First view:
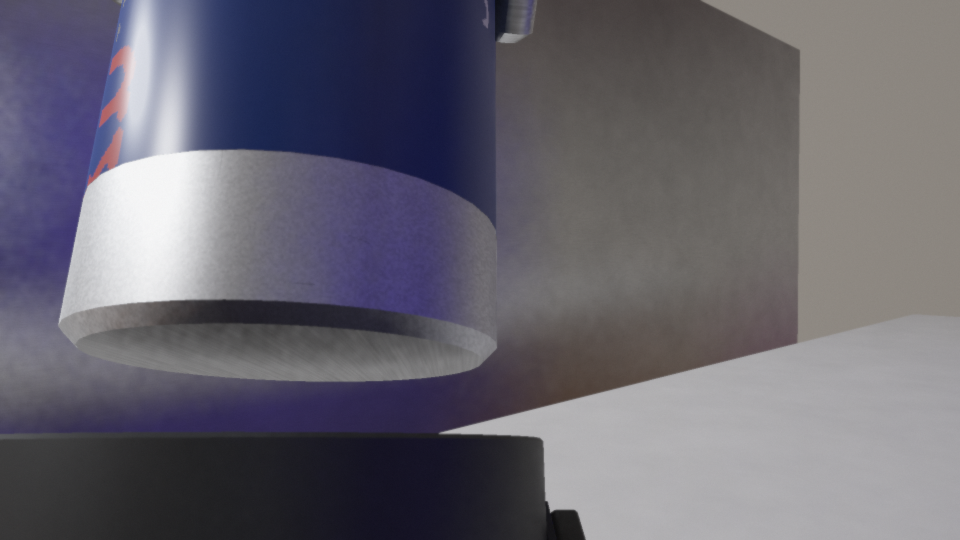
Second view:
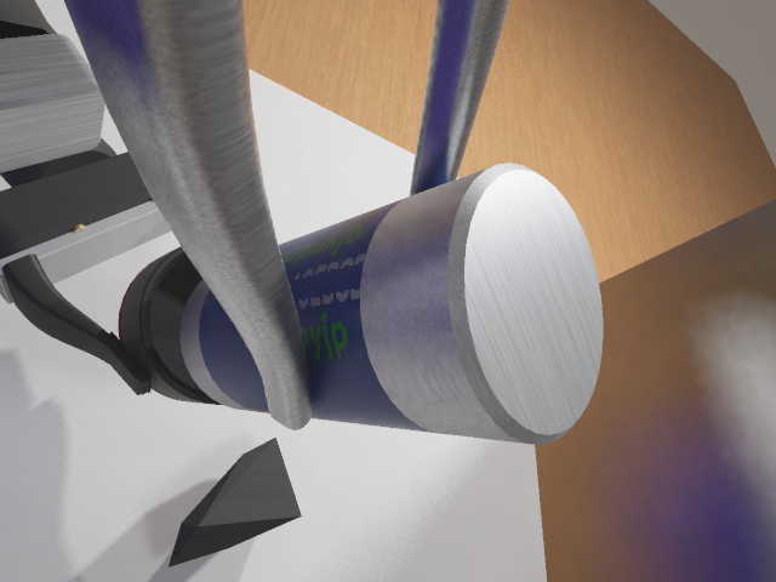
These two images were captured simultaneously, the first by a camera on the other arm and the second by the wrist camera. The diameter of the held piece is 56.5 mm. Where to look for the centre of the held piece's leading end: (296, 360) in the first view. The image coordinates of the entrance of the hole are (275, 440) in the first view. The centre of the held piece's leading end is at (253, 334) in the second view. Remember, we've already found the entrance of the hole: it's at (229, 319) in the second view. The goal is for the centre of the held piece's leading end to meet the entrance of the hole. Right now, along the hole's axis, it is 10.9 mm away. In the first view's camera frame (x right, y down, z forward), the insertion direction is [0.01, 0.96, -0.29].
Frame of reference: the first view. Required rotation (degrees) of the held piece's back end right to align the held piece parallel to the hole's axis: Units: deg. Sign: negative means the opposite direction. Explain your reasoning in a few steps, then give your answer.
Leading end at (296, 360)
50 mm back along its center line: (322, 54)
If it were straight, that would be at (320, 54)
The difference has a component of 2.2 px right
At about 6.4 px/mm, that's 2.2 / 6.4 = 0.3 mm
Its back end leans asin(0.3 / 50) = 0° that way
So: 0
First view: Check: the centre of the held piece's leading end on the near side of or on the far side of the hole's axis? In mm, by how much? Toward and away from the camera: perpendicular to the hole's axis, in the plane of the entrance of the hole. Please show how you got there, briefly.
The first view: leading end at (296, 360), hole at (275, 440)
The second view: leading end at (253, 334), hole at (229, 319)
Let g be the gap along the axis, d the offset away from the first view's camera, and s the offset to the right in the first view
s ≈ 1.8 mm
In the first view it looks 10.8 mm out along the axis: 1.0 g - 0.02 d = 10.8
In the second view it looks 7.4 mm across the axis (down is positive): 0.81 d + 0.59 s = 7.4
Solving: g = 11.0 mm, d = 7.8 mm
So: far side, 7.8 mm
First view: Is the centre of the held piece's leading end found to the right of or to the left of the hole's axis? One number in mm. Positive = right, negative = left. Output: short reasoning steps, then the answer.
Leading end at (296, 360), hole at (275, 440)
Gap along the axis ≈ 10.9 mm
Pushed straight in, it lands at (289, 441)
Its miss has a component of 14.6 px right
Scale that way ≈ 8.11 px/mm
Offset = 14.6 / 8.11 = 1.8 mm
So: 1.8
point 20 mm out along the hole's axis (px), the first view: (288, 283)
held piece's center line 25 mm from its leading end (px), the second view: (288, 329)
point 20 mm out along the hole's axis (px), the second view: (254, 314)
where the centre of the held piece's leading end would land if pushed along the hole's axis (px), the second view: (240, 335)
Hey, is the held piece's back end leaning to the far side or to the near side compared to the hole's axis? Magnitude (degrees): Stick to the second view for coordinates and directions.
0 degrees
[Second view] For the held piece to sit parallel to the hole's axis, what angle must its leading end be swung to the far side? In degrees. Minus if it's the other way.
0
